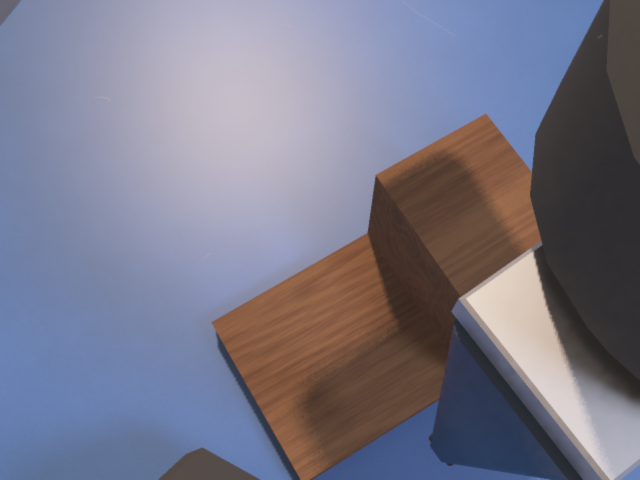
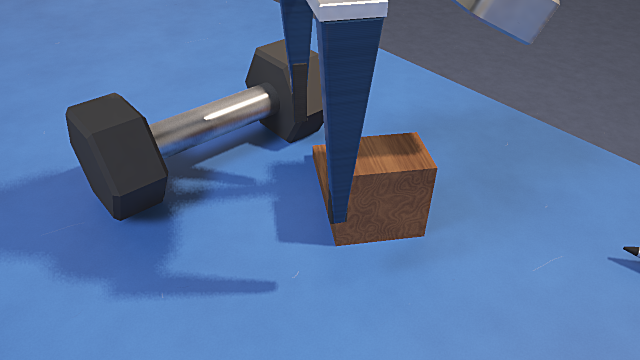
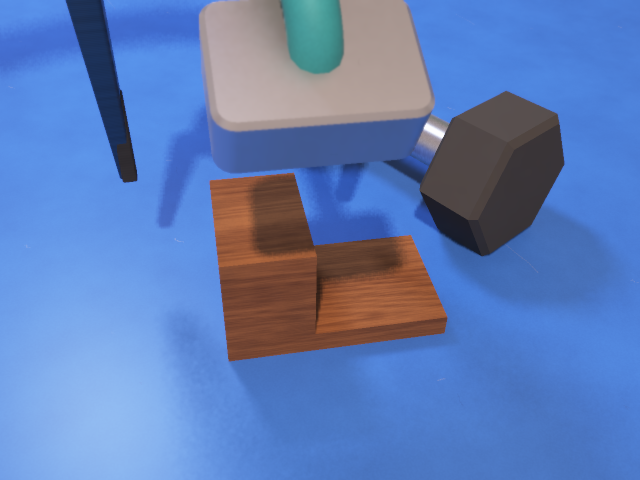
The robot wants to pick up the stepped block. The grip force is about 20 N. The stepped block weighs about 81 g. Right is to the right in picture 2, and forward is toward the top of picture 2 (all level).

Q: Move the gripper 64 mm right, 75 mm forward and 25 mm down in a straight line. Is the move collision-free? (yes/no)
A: no
